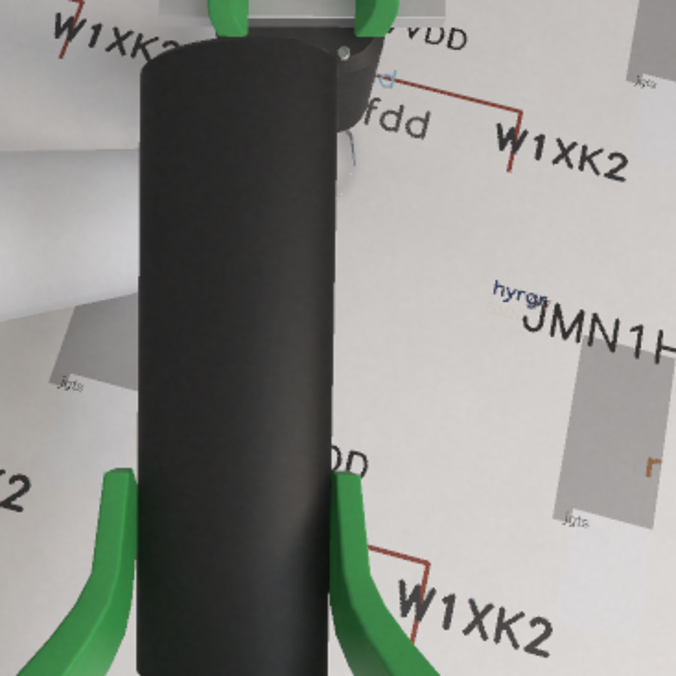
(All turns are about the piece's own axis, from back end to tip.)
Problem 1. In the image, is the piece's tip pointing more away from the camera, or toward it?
Away
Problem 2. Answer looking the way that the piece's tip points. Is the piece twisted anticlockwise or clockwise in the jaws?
Anticlockwise
